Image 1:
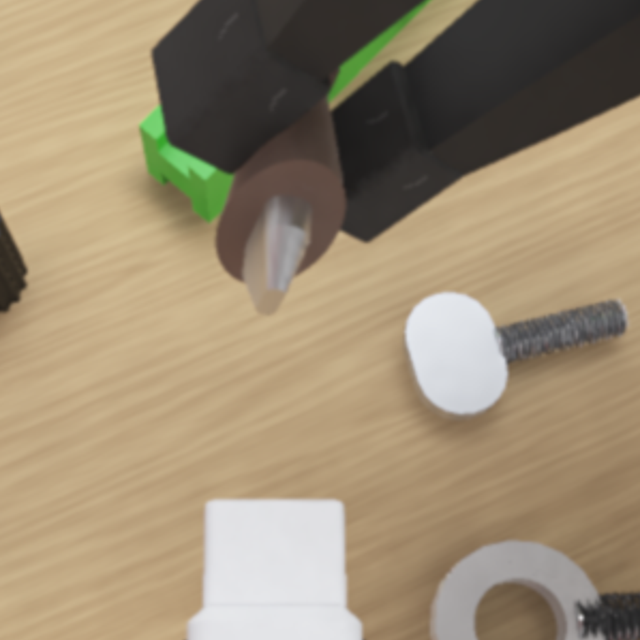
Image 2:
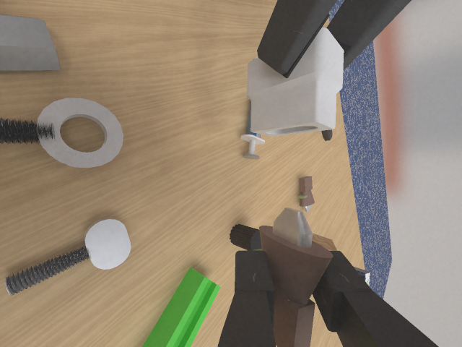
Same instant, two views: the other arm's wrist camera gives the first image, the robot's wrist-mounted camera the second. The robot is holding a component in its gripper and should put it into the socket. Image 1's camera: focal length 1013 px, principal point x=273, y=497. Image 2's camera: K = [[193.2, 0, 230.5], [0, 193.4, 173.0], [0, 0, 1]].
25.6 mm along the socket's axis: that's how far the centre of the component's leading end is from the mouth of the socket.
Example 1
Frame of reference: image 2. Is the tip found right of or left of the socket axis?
right
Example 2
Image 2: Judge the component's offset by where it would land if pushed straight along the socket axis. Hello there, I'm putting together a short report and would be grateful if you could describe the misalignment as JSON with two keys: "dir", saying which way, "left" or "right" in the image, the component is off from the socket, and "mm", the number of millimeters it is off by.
{"dir": "right", "mm": 2}
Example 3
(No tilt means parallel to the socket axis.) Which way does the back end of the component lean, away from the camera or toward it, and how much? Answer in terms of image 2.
Toward the camera, 3 degrees.
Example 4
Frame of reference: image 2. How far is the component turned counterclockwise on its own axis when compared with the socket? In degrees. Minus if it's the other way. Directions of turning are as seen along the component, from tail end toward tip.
+15
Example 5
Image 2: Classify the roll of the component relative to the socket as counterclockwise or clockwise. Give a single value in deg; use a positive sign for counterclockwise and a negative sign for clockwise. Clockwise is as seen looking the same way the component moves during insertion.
+15
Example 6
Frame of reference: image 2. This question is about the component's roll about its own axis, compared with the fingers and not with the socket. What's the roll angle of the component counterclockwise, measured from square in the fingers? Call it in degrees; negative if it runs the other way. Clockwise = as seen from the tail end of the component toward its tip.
-31
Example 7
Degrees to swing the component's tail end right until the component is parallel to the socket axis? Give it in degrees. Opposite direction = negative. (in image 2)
+5
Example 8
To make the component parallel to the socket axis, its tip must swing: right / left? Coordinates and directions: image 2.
left
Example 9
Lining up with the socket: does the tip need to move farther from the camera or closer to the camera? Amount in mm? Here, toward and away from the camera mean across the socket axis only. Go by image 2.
0 mm
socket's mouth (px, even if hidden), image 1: x=274, y=524
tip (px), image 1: x=270, y=302
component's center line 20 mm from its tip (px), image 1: x=285, y=152
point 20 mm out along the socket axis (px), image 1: x=274, y=353
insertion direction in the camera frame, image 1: [0.00, 0.97, -0.24]
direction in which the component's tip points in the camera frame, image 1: [-0.09, 0.95, -0.29]
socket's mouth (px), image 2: x=290, y=130
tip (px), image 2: x=293, y=209
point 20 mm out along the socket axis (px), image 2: x=288, y=192
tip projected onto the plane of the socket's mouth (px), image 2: x=295, y=130
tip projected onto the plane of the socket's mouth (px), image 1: x=270, y=521
